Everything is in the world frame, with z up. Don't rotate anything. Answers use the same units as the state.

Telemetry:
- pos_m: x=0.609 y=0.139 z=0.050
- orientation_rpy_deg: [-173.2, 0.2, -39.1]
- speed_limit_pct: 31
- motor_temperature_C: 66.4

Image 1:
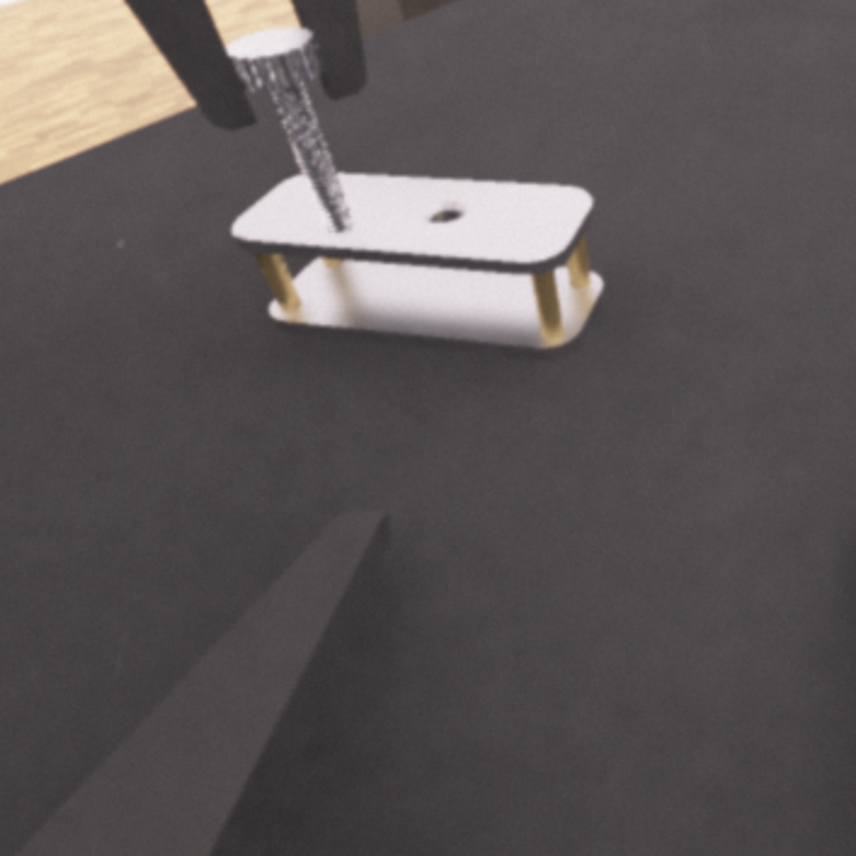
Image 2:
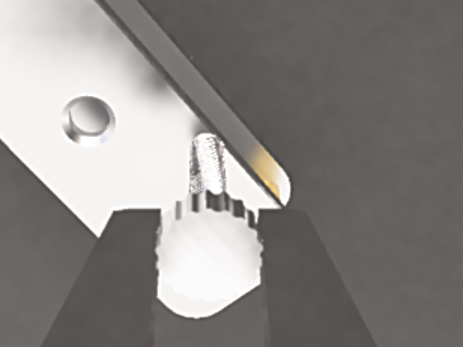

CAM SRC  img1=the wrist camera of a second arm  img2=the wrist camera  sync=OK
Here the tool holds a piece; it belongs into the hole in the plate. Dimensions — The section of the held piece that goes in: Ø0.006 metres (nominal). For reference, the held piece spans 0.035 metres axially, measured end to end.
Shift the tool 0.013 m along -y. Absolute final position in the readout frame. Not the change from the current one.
x=0.609 y=0.126 z=0.050
